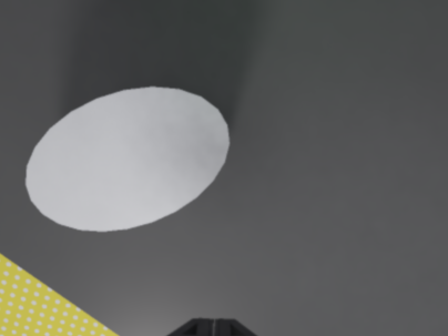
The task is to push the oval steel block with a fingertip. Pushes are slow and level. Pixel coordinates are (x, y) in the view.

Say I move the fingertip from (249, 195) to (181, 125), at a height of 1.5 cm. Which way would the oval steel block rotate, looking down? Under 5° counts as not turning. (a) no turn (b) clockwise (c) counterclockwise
c
